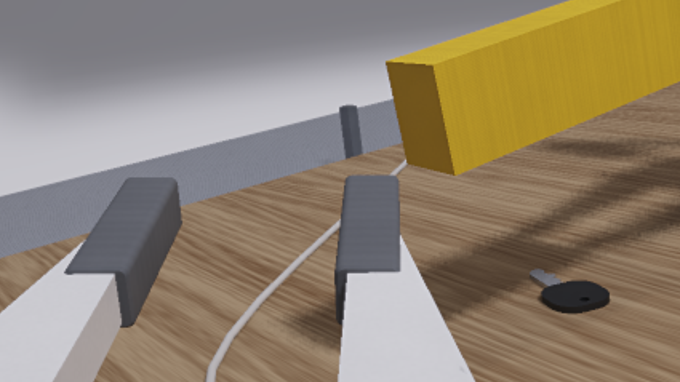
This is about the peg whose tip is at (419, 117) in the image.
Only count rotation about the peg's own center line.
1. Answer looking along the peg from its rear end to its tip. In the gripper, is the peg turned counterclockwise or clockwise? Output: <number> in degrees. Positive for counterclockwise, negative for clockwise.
7

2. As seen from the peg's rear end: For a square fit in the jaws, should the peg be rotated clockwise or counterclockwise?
clockwise

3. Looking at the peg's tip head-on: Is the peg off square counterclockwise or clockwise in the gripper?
clockwise
